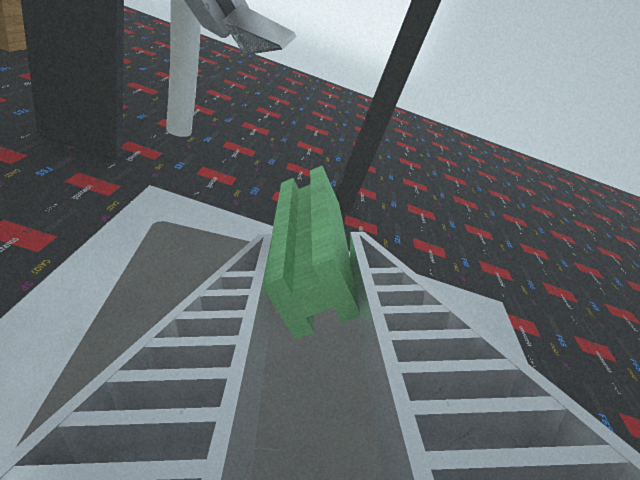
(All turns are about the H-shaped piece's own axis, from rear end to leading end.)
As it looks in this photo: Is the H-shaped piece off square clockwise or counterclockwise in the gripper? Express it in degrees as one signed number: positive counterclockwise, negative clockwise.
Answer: 23
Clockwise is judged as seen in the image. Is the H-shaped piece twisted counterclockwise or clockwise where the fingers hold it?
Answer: Counterclockwise
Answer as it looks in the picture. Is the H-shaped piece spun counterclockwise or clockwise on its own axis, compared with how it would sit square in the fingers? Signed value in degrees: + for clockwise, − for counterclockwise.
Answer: -23
